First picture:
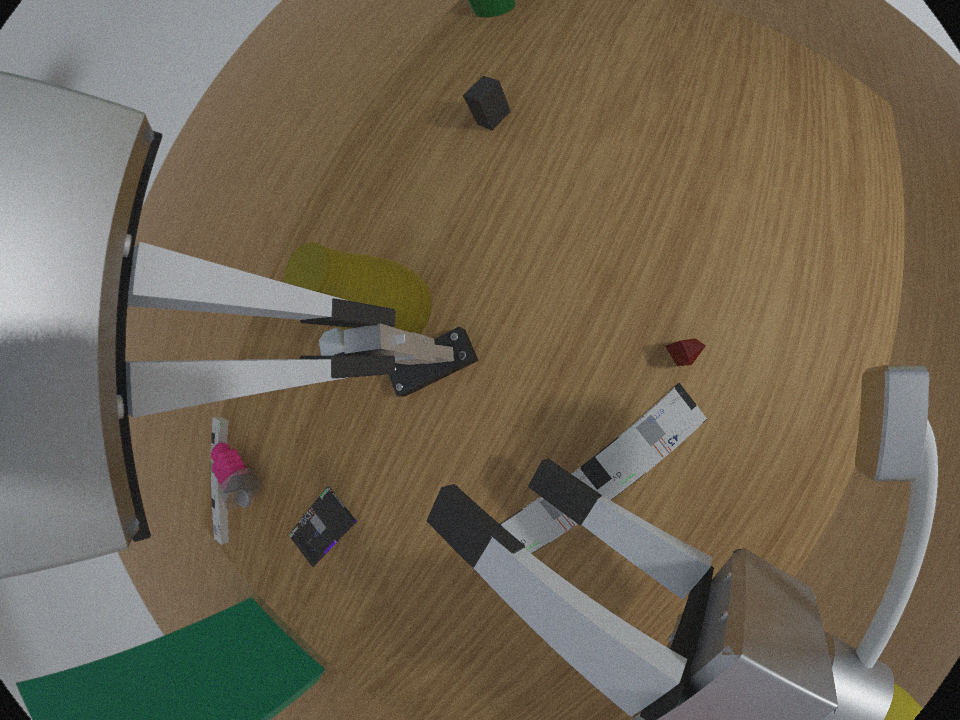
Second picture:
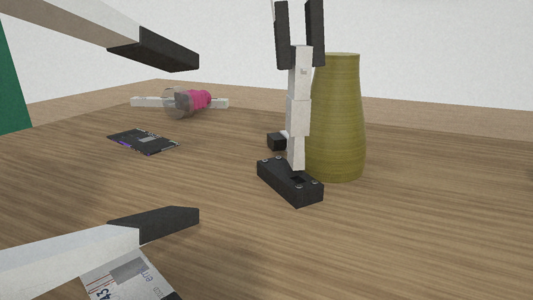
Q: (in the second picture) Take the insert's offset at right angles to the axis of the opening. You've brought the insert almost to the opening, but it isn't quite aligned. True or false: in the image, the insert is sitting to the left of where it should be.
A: True

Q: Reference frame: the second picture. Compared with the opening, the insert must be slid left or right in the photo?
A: Right

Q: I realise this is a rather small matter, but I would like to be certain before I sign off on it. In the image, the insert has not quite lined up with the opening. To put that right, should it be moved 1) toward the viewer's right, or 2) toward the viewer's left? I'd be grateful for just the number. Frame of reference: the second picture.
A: 1

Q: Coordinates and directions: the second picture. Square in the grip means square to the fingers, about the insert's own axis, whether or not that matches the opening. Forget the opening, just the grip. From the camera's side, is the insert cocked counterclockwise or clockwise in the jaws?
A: counterclockwise

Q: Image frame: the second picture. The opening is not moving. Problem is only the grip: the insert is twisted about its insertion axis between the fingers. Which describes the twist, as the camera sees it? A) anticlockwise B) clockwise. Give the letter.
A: A

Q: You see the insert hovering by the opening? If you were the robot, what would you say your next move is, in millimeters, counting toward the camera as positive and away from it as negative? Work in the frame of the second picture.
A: -2 mm

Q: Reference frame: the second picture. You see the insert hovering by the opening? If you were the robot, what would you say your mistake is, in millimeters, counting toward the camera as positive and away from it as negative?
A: +2 mm

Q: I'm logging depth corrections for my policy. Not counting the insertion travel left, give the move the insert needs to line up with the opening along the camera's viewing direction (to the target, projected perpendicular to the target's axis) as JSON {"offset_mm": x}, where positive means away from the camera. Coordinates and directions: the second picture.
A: {"offset_mm": 2}

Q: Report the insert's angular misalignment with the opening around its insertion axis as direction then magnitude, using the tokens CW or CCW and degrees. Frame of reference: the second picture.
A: CW 20

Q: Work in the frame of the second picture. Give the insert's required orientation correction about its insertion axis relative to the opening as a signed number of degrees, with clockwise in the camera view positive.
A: -20°
